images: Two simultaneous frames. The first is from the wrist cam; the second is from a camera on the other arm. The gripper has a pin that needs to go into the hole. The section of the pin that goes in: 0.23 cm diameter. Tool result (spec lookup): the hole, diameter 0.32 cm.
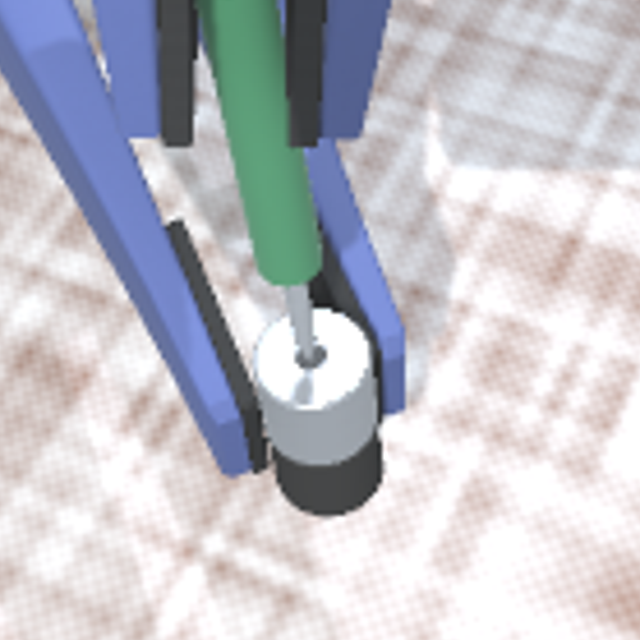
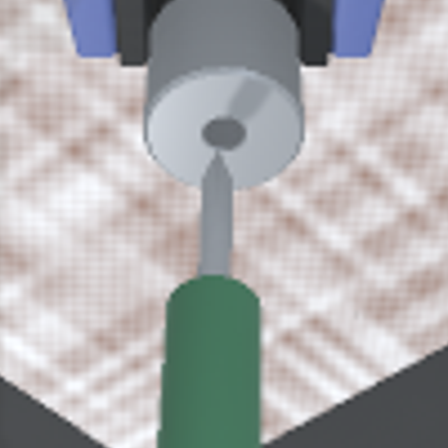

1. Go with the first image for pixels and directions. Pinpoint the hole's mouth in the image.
(311, 356)
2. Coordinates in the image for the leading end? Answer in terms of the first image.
(309, 359)
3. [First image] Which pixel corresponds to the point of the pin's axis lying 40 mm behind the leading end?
(254, 87)
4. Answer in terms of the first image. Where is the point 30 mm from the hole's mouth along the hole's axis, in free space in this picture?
(279, 168)
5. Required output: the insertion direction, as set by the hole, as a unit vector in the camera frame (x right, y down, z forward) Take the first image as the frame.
[0.12, 0.66, 0.74]
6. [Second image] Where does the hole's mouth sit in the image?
(224, 134)
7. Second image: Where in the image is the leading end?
(218, 152)
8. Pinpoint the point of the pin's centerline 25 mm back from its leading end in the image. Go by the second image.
(210, 404)
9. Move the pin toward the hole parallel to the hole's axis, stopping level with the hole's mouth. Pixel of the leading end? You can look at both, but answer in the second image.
(218, 144)
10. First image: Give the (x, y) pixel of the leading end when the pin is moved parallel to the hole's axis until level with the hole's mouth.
(310, 364)
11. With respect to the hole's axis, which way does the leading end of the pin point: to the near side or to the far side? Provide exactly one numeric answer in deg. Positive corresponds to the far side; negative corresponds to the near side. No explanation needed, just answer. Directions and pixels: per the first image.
-1
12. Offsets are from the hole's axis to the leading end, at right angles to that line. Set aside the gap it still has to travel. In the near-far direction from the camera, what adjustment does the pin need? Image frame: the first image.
Move it farther from the camera.
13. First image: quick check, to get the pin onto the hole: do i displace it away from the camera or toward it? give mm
away from the camera, 1.1 mm
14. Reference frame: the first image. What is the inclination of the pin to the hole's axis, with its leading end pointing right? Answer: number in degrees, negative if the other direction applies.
1
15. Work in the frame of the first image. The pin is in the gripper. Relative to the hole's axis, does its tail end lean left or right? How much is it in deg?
left, 1°
